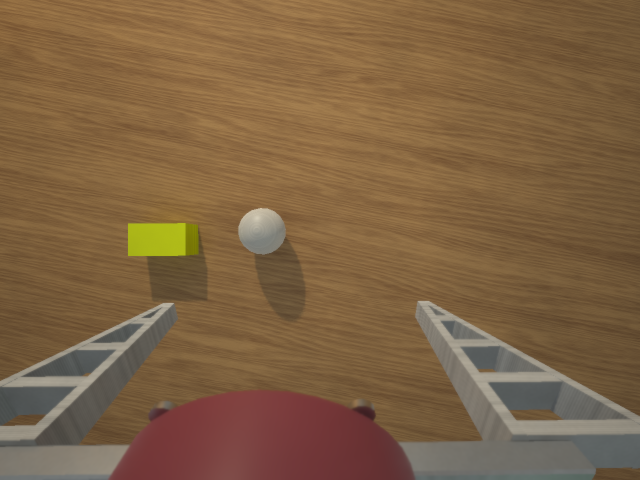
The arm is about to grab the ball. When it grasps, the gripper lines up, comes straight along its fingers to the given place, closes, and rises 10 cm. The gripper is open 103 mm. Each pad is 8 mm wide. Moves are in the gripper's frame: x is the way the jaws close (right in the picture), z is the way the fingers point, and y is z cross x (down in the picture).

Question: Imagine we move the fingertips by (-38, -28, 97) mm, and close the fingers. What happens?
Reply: The fingers miss it, and close on air.

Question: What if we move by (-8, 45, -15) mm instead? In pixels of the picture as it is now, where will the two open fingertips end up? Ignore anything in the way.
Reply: (160, 419) and (398, 417)

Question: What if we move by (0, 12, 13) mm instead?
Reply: (195, 316) and (403, 314)

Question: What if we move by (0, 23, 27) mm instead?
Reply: (210, 315) and (393, 314)

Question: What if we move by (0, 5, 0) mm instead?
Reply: (178, 320) and (415, 317)
